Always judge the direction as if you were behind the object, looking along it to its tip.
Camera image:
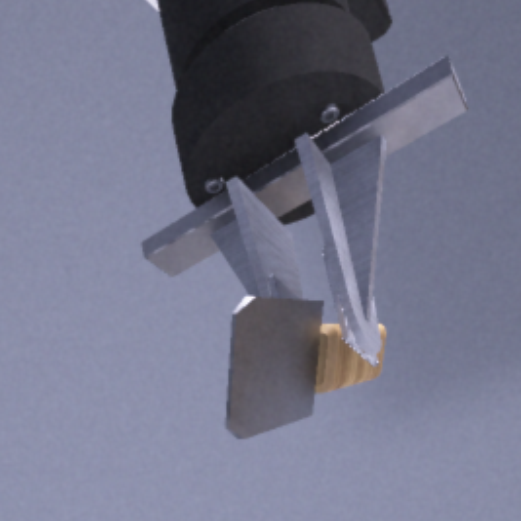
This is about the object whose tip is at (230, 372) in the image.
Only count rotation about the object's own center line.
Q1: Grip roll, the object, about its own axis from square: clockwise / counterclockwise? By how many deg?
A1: Counterclockwise, 25.8 deg
